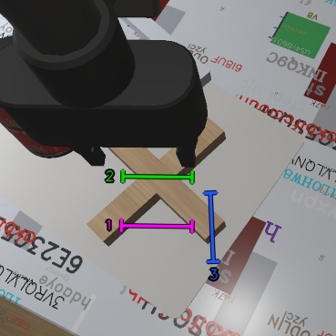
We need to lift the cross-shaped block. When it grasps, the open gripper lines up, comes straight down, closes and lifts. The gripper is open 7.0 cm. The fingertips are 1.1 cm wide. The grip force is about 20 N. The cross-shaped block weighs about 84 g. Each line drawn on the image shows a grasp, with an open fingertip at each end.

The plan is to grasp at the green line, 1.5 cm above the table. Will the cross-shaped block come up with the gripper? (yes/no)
yes
